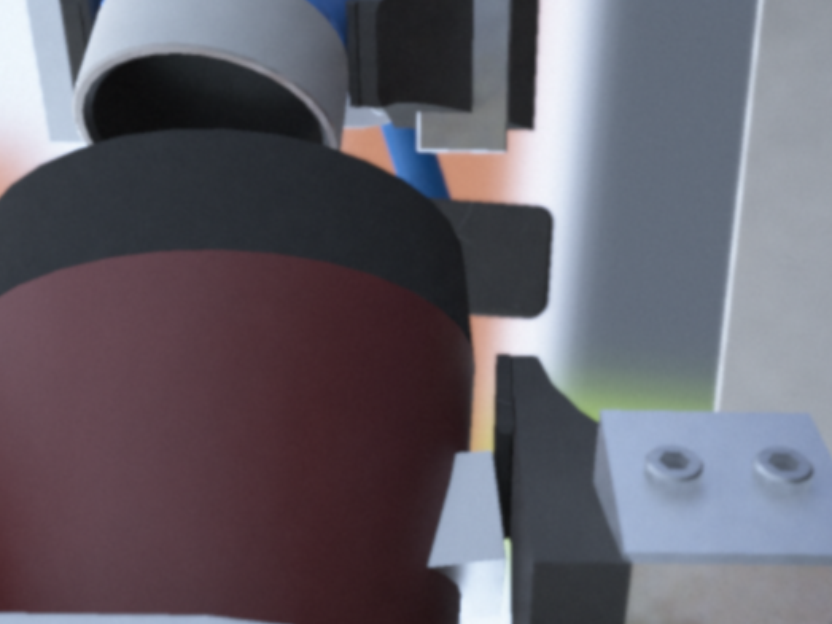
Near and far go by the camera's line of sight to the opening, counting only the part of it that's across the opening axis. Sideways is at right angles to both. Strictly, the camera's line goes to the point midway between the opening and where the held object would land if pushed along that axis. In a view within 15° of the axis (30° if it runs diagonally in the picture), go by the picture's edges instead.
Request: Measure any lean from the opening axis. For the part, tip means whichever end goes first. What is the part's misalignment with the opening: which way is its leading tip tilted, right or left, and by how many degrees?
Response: Left, 6.0 degrees
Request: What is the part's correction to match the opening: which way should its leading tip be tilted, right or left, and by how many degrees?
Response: Right, 6.0 degrees
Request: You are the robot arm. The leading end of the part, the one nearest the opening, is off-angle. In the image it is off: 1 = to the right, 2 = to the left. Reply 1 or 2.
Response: 2
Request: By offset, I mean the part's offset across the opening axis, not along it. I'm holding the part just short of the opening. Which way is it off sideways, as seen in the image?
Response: Right.
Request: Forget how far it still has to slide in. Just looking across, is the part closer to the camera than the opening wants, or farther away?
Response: closer
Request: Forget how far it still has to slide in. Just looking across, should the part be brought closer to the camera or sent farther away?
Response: farther away
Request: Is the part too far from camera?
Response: No
